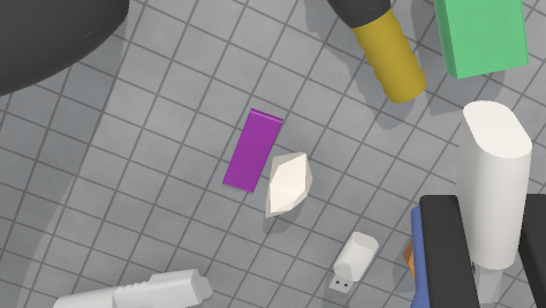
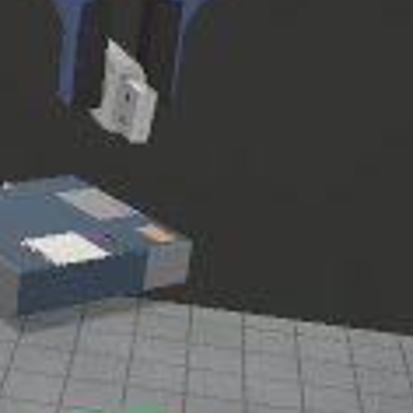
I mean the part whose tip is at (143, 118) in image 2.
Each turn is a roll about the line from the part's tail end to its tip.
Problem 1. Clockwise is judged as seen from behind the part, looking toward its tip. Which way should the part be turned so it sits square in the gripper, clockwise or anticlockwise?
clockwise
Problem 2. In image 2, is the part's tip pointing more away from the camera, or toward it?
toward
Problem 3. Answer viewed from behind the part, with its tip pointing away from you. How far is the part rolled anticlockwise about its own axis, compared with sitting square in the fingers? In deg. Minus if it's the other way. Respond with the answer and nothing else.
6
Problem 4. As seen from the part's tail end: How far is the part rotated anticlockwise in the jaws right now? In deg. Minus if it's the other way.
6
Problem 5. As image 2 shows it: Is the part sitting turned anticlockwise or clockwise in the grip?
clockwise
